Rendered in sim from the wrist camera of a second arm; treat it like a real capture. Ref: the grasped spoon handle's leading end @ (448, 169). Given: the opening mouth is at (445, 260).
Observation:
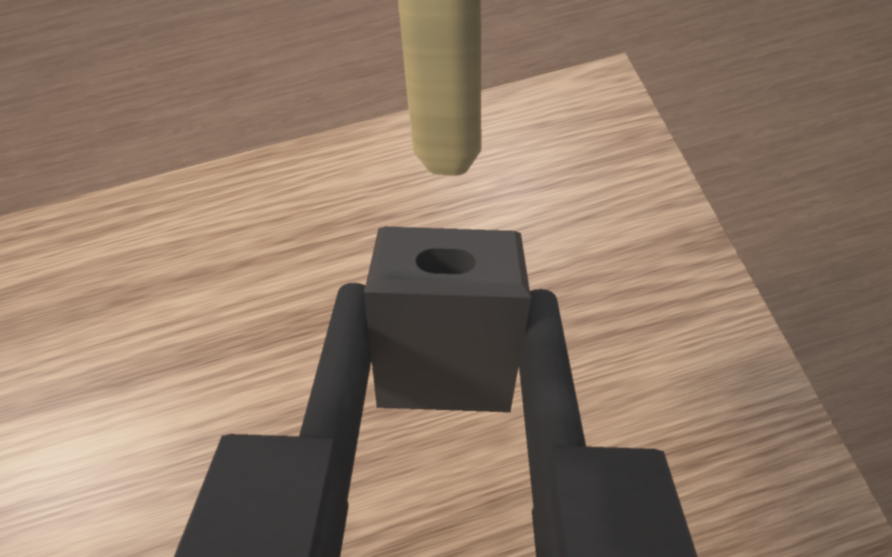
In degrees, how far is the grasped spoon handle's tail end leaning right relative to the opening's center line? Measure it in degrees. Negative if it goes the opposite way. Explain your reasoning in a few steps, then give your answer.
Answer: Leading end at (448, 169)
20 mm back along its center line: (442, 54)
If it were straight, that would be at (451, 55)
The difference has a component of 9.1 px left
At about 6.29 px/mm, that's 9.1 / 6.29 = 1.4 mm
Its tail end leans asin(1.4 / 20) = 4° that way, so its leading end points right
Answer: -4

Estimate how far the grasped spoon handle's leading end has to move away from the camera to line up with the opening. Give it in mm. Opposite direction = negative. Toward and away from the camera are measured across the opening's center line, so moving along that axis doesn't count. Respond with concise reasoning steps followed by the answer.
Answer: Leading end at (448, 169), opening at (445, 260)
Gap along the axis ≈ 25.6 mm
Pushed straight in, it lands at (444, 275)
Its miss has a component of 14.8 px closer to the camera
Scale that way ≈ 2.85 px/mm
Offset = 14.8 / 2.85 = 5.2 mm
Answer: 5.2

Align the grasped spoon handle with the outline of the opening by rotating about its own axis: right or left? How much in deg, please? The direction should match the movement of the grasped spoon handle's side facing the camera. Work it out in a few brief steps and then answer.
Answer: Across its leading end, its midline runs from (428, 167) to (467, 170)
Matched to the opening, that would run from (427, 169) to (468, 168)
So it's rolled about 12° left
Answer: Right, 12 deg

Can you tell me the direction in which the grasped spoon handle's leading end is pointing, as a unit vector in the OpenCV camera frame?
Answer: [0.05, 0.77, 0.63]
